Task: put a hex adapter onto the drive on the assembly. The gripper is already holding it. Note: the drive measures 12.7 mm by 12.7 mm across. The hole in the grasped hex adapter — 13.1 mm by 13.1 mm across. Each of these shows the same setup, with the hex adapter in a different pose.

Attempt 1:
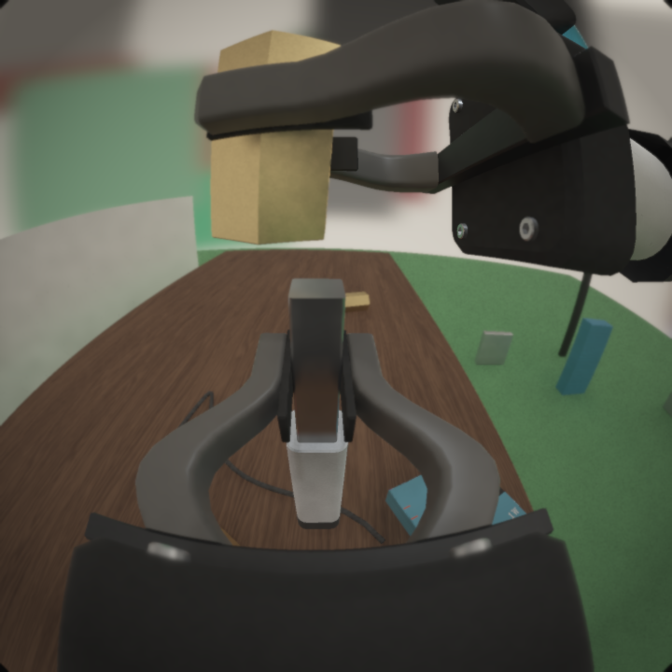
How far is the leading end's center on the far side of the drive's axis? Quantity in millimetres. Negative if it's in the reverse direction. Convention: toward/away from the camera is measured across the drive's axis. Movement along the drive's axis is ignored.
9
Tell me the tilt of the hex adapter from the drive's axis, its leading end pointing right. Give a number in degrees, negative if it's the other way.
-2
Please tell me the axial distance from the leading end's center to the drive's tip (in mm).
12

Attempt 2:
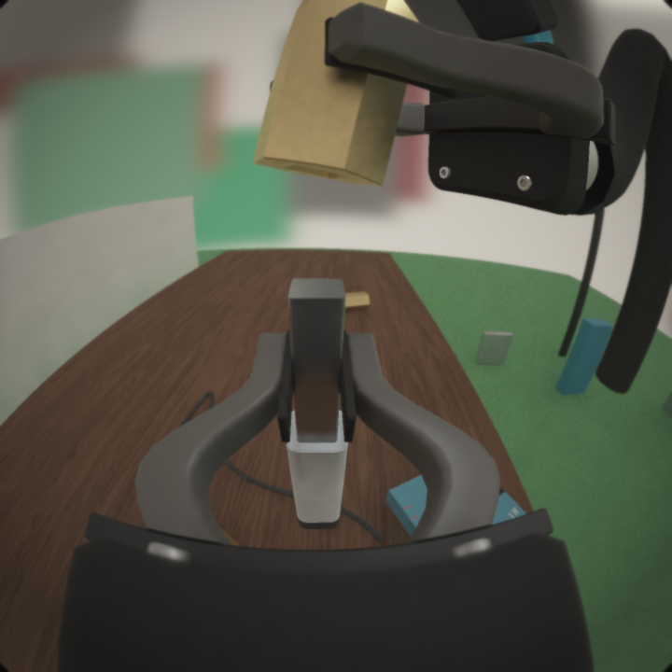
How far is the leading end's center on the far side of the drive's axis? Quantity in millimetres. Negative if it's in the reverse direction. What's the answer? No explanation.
4
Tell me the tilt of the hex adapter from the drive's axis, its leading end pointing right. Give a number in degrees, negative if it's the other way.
-10
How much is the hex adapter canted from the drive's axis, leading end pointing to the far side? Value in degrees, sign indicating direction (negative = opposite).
-4
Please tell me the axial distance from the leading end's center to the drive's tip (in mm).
27

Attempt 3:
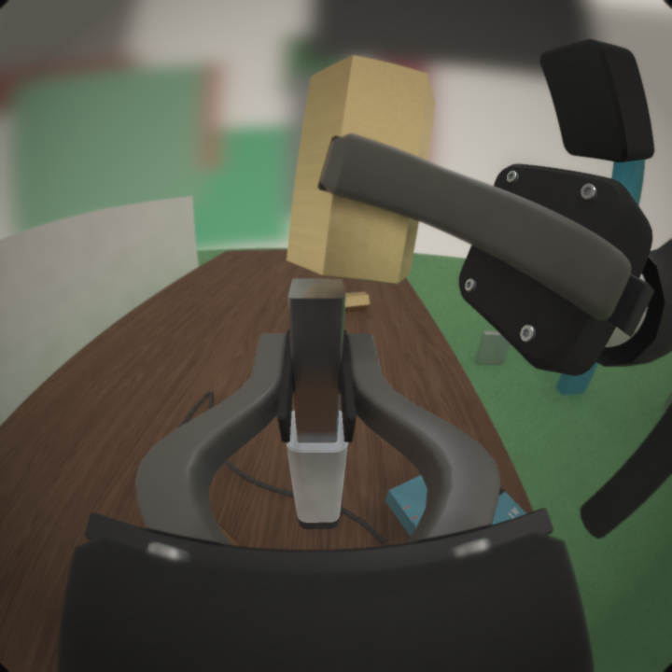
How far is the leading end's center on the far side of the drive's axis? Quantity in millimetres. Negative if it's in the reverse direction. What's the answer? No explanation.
3
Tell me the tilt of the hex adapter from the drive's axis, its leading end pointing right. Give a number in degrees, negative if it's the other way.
-5
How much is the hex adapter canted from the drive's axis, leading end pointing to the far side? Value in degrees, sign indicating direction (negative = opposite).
-7
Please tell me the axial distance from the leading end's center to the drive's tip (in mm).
4

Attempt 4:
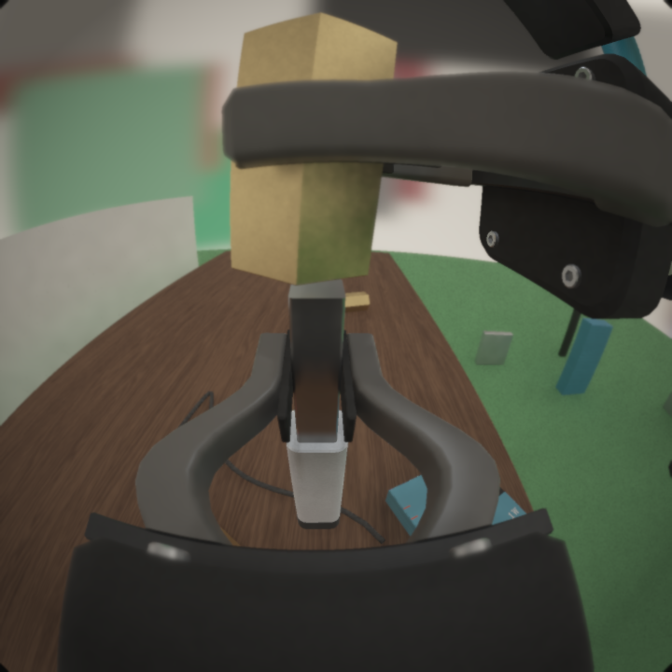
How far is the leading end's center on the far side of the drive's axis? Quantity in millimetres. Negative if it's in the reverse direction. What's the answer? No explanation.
-4
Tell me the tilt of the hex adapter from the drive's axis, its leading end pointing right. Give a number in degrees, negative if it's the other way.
-3
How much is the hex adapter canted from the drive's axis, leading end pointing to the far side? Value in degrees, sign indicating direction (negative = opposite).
2
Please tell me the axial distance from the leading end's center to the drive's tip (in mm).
8

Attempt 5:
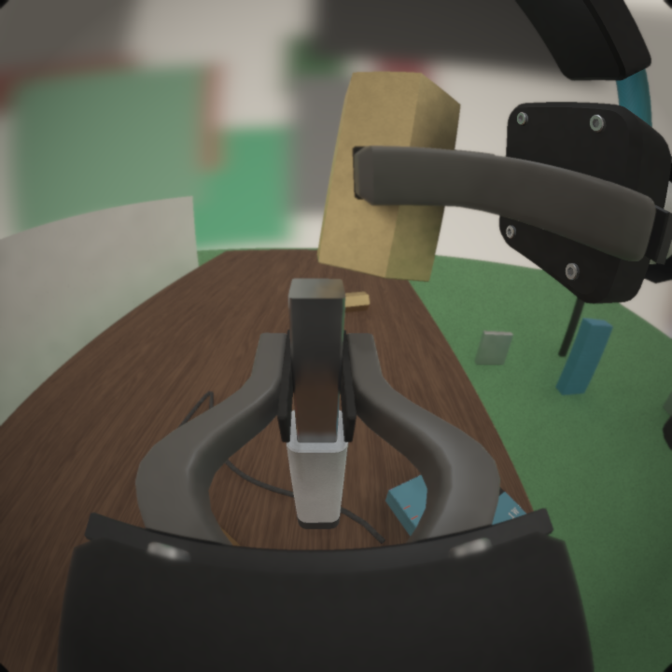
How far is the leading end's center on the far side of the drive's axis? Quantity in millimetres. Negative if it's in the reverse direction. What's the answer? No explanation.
6
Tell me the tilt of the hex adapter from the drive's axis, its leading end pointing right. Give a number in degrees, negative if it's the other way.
-7
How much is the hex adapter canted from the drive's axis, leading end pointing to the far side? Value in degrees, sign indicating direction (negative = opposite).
-9
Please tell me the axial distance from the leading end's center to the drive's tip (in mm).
4

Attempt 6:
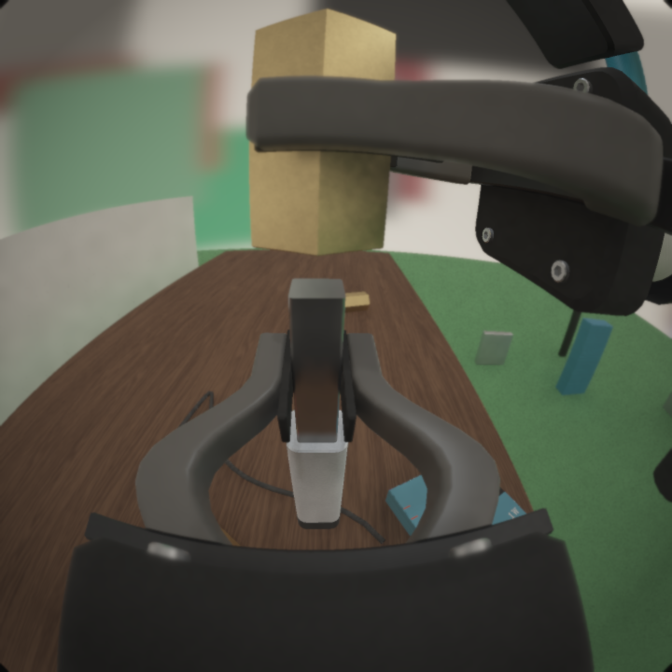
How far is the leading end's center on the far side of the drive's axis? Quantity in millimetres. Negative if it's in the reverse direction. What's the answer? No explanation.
0
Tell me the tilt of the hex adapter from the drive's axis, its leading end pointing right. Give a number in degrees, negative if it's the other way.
0
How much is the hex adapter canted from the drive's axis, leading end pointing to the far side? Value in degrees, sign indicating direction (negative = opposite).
0
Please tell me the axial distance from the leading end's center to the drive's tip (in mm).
12

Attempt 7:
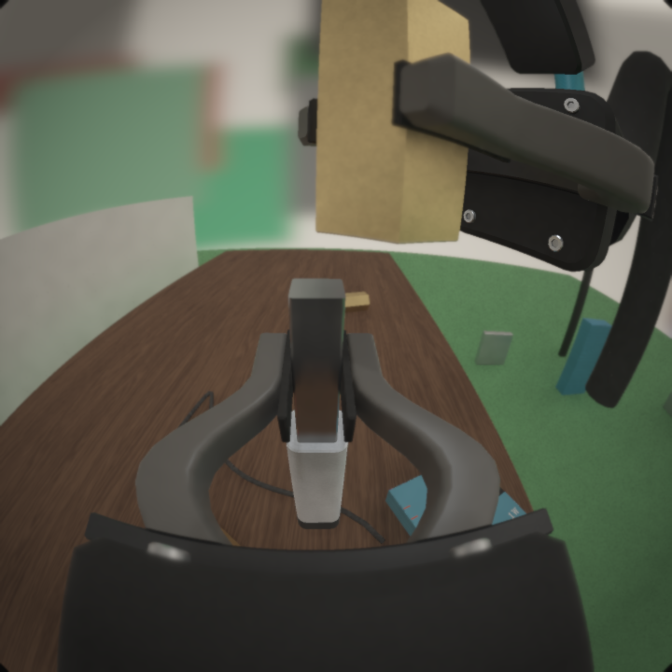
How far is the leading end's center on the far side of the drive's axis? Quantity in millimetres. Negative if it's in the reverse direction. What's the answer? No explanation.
-5
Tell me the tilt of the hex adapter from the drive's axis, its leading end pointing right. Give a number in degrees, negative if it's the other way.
1
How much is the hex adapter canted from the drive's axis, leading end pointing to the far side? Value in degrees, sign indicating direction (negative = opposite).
0
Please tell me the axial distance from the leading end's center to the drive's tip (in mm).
16

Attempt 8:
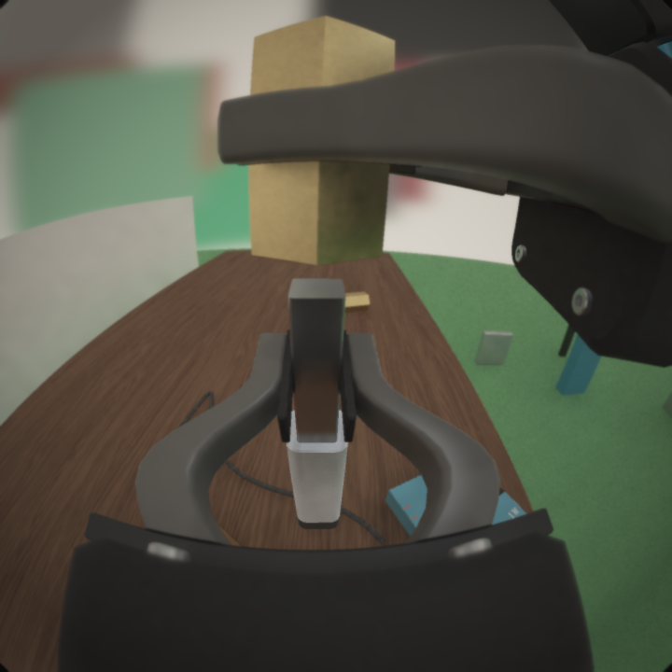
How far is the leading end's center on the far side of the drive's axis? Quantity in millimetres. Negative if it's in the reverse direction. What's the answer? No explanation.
0
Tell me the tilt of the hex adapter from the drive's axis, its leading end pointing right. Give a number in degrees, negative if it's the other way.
0
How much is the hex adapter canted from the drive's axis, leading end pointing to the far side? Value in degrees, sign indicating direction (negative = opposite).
0
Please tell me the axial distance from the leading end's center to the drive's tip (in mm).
10
